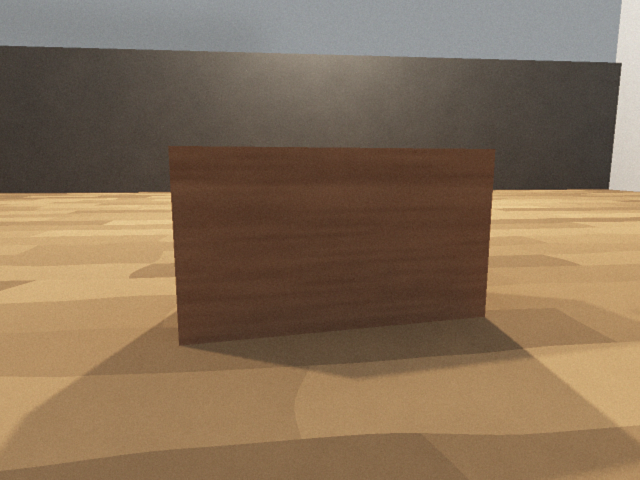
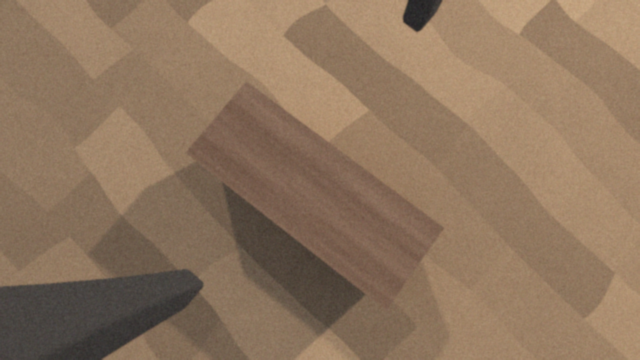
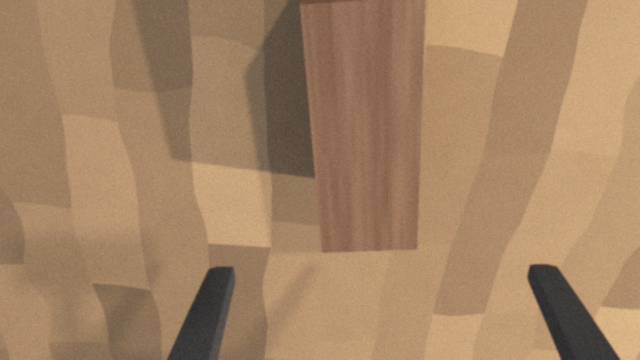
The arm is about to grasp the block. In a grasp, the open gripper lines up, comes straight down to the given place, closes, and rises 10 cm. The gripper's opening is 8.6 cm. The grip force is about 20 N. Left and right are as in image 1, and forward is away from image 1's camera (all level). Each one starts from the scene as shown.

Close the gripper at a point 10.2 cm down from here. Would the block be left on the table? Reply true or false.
false

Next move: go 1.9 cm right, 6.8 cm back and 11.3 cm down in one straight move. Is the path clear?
No

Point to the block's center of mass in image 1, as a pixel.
[328, 232]

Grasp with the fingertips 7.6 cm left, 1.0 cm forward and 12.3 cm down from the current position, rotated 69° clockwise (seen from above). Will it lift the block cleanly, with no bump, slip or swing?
No.

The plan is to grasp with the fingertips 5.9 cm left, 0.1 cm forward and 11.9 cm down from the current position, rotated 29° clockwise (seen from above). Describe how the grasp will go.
It slips out as the fingers close.

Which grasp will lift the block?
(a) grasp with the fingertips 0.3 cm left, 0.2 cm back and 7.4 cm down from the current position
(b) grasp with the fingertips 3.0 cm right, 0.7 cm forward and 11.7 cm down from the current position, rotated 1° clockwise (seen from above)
(b)

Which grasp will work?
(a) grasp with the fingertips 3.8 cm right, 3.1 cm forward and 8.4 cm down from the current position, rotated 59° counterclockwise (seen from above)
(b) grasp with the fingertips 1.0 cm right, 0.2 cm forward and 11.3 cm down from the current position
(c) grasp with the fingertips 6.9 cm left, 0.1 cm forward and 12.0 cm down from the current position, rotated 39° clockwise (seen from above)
(b)

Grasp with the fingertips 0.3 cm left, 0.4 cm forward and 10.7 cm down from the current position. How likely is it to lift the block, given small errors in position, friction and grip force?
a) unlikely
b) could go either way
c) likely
c

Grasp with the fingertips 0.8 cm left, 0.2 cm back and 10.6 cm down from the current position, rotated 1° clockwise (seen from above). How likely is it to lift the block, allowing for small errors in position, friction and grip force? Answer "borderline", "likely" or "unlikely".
likely
